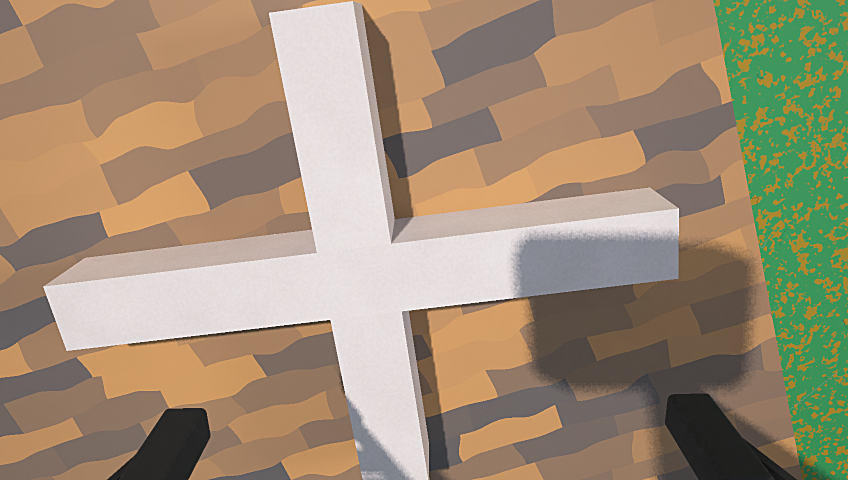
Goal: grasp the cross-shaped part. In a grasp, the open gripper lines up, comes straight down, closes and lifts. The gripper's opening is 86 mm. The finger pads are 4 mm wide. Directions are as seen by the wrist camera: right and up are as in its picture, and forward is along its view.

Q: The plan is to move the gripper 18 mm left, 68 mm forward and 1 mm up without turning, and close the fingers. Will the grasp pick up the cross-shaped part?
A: Yes

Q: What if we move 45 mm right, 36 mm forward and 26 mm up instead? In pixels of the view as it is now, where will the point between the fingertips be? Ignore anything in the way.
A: [617, 269]

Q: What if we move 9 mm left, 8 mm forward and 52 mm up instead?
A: [392, 146]

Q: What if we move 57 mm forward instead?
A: [432, 357]

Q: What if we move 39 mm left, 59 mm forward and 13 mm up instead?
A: [294, 311]

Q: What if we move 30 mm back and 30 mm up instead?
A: [440, 263]
